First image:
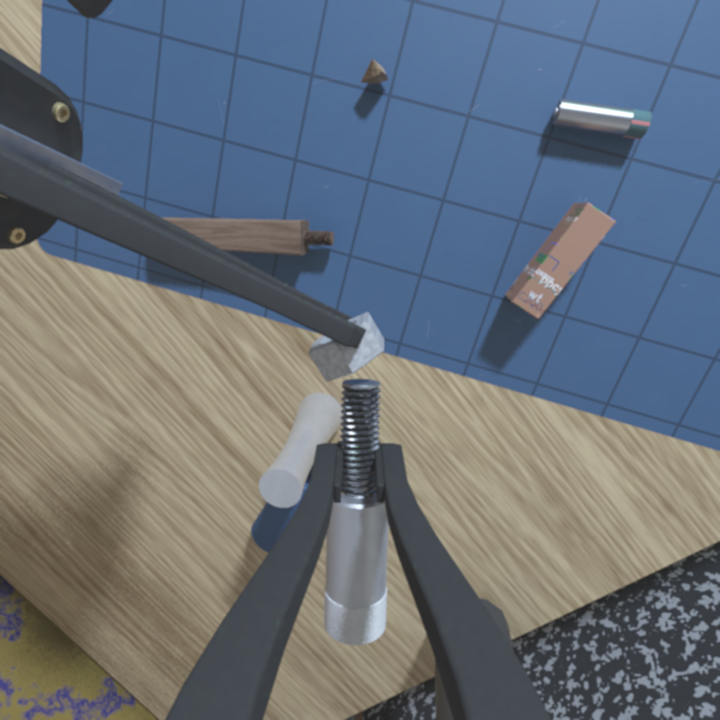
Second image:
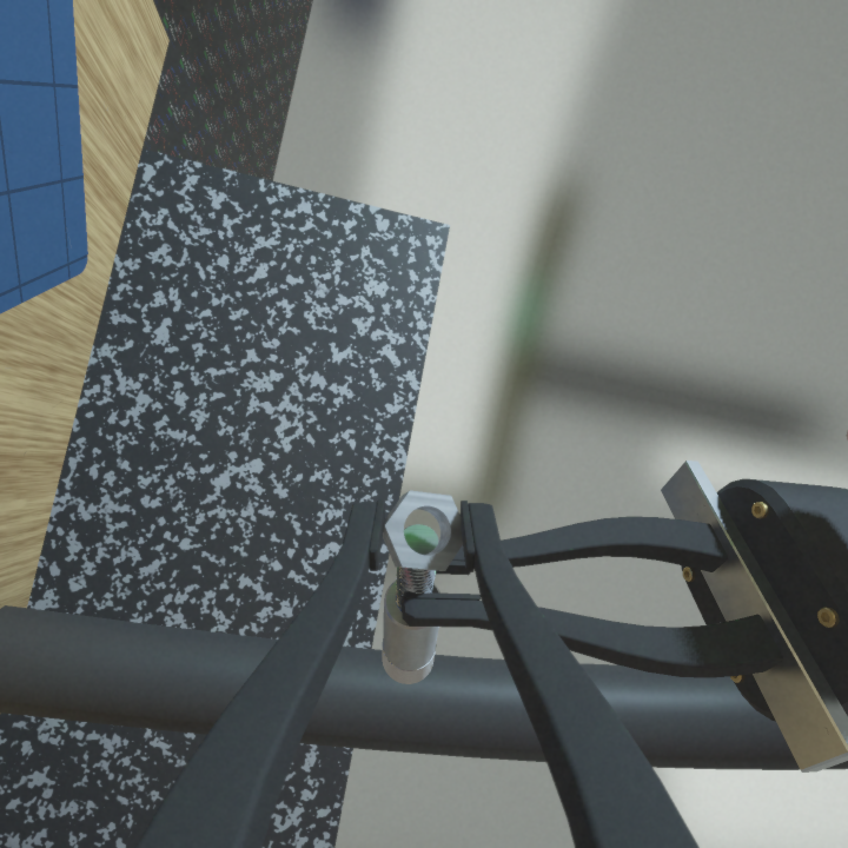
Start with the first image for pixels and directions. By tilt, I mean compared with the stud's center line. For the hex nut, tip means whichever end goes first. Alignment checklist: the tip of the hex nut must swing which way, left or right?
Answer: left
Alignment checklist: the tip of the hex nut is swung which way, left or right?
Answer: right
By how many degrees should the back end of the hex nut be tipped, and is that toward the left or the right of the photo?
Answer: 31.8°, toward the right.
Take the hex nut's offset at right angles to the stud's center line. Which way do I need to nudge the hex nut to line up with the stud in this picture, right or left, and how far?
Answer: Right, 1.3 mm
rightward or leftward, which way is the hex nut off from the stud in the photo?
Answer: leftward
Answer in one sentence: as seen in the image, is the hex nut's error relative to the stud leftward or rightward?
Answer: Its error is leftward.
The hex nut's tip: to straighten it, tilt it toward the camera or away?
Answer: Toward, by 9.0°.
